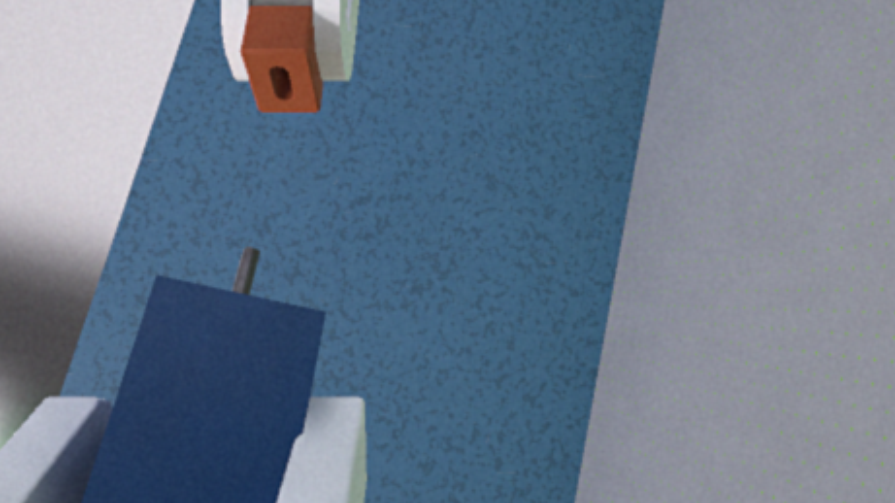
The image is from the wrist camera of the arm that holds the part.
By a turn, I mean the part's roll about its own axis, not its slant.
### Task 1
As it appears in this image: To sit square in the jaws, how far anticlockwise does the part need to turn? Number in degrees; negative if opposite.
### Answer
19
